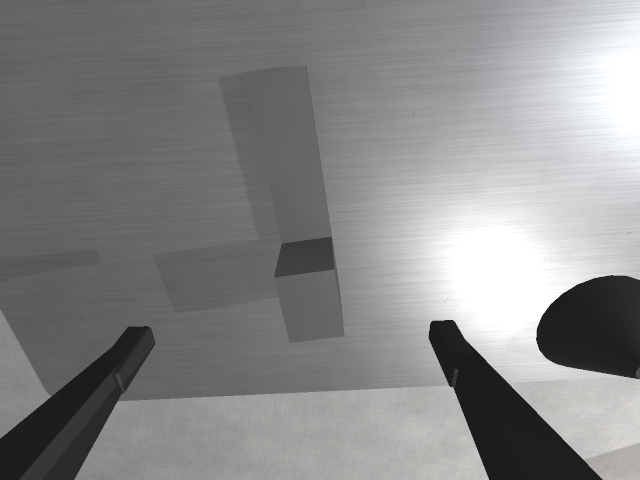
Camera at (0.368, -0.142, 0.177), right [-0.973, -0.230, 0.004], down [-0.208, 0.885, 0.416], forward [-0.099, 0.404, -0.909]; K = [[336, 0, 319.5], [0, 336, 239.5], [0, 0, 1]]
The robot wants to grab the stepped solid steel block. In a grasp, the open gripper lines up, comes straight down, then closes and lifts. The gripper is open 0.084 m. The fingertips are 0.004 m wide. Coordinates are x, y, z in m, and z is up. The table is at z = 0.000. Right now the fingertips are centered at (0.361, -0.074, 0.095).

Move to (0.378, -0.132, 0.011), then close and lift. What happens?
The fingers miss it, and close on air.

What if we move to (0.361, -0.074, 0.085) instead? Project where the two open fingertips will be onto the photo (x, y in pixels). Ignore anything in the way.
(168, 313) and (419, 308)

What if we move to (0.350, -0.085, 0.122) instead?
(150, 385) and (529, 378)
